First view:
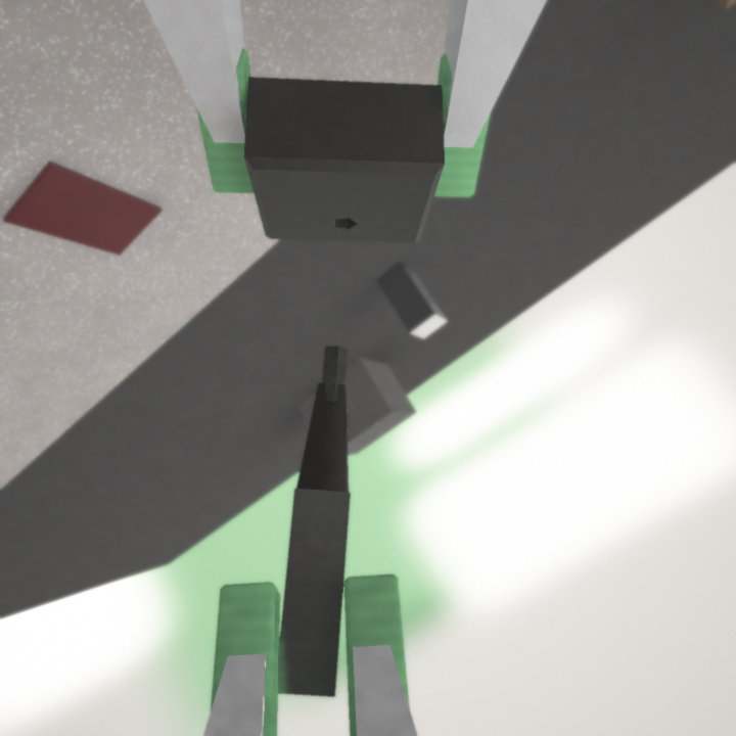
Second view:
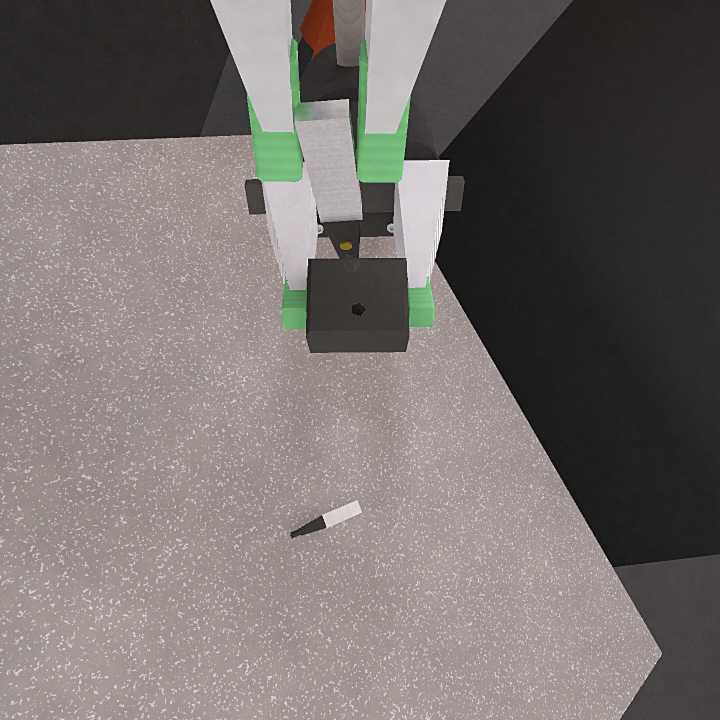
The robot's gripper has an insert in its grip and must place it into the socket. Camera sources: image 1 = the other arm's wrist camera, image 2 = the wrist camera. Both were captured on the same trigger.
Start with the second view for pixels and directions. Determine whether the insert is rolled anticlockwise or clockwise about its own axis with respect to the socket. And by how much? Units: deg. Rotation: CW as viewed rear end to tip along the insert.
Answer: 1 deg anticlockwise
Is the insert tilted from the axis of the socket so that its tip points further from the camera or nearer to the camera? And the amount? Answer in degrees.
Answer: 0 deg
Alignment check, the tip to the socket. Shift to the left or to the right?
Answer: right
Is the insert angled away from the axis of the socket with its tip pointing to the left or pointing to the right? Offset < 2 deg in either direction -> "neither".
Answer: right
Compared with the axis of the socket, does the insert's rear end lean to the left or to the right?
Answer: left
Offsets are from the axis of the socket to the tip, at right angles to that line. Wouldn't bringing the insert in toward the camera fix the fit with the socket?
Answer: Yes
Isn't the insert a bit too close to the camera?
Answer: No
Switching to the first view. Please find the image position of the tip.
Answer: (335, 348)
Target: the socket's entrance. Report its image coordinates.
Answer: (344, 223)
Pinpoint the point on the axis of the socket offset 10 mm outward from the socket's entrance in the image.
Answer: (344, 273)
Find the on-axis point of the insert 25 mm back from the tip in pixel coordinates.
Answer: (322, 491)
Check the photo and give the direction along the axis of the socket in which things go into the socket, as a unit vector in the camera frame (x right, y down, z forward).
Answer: [0.00, -0.97, 0.23]
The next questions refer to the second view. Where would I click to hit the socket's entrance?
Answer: (357, 309)
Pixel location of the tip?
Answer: (351, 266)
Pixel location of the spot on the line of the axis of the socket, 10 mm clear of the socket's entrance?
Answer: (357, 294)
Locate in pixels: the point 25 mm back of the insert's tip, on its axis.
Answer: (341, 212)
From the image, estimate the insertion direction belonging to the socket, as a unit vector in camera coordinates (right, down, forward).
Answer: [0.00, 0.32, 0.95]
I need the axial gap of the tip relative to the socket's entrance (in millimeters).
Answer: 24.9
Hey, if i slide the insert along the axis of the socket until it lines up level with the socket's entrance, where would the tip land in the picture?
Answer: (353, 305)
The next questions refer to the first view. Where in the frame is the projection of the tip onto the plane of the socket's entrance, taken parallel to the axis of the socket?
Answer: (337, 220)
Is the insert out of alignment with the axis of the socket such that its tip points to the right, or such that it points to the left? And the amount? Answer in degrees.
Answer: 4 deg right
